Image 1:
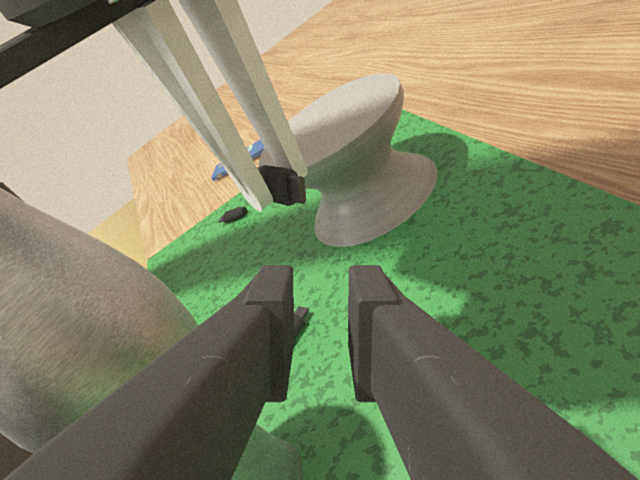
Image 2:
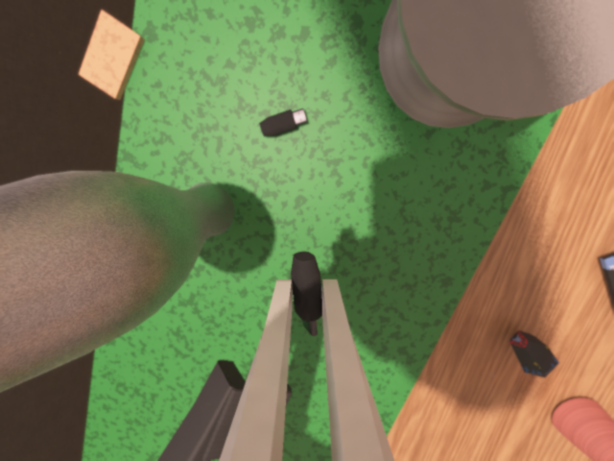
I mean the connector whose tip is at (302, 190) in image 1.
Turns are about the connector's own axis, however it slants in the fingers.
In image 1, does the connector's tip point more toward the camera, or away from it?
toward
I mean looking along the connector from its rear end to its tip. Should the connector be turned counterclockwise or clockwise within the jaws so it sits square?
clockwise
